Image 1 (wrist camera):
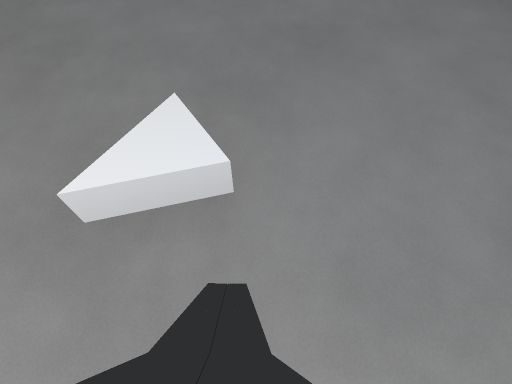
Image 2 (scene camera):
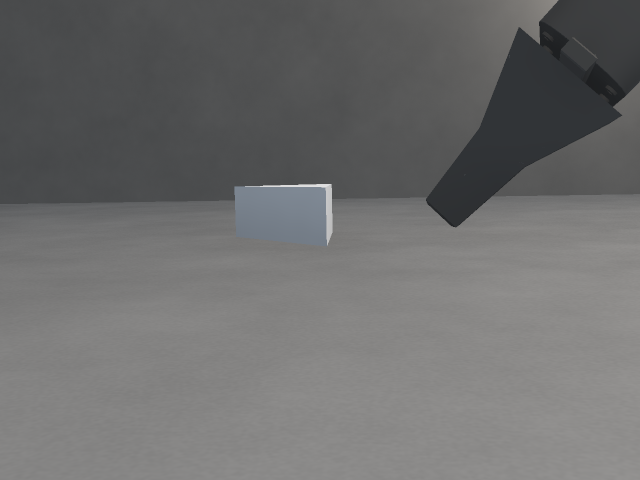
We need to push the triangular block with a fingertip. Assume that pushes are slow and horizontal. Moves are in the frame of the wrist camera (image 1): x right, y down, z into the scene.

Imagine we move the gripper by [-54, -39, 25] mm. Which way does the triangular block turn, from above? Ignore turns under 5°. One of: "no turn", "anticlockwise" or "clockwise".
clockwise

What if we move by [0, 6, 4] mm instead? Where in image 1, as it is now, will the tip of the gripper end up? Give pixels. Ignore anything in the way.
[228, 321]
